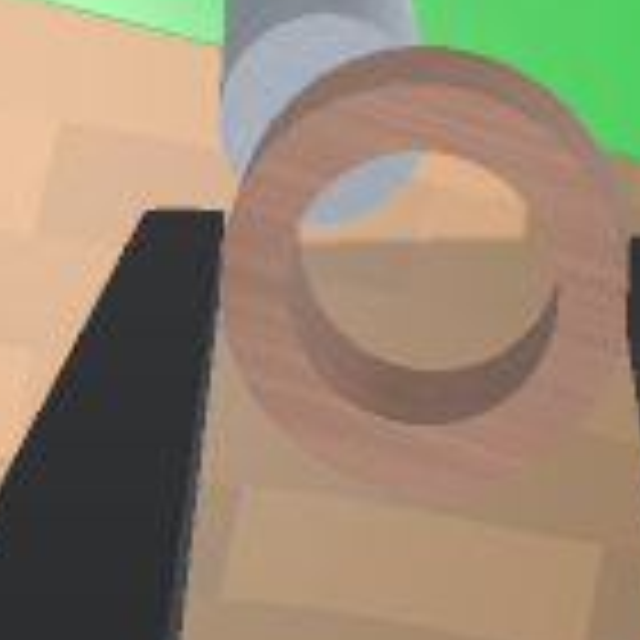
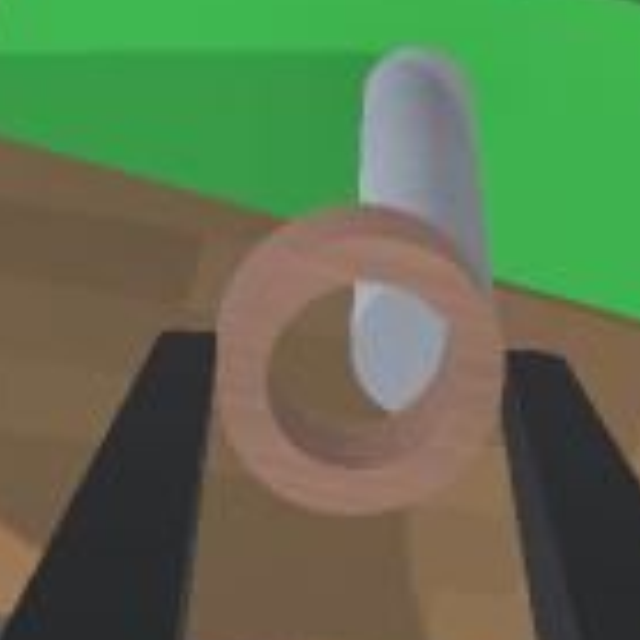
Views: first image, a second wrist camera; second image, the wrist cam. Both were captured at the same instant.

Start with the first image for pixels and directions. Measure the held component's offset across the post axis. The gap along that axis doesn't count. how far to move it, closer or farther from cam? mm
closer, 4.3 mm

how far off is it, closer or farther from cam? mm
farther, 4.3 mm

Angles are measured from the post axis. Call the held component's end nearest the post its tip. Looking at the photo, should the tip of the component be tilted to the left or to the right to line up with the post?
To the left.

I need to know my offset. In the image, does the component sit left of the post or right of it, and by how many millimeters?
Right of it, 4.6 mm

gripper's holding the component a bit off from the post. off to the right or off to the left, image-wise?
to the right
